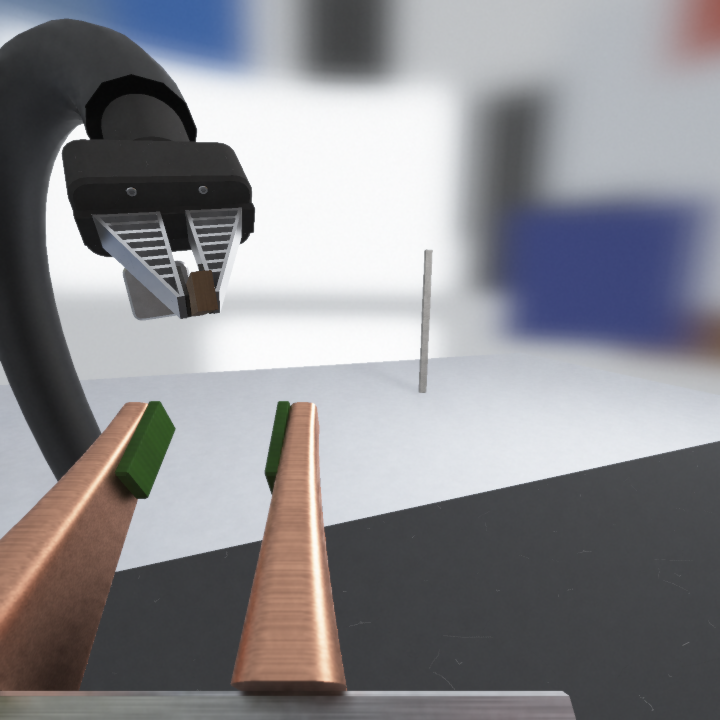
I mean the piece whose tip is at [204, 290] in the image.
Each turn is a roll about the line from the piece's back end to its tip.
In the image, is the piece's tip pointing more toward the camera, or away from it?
toward

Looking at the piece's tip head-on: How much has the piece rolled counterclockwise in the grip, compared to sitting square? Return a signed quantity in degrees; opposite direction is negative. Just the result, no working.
-2

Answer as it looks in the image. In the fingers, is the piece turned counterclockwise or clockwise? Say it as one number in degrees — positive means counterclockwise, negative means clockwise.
-2
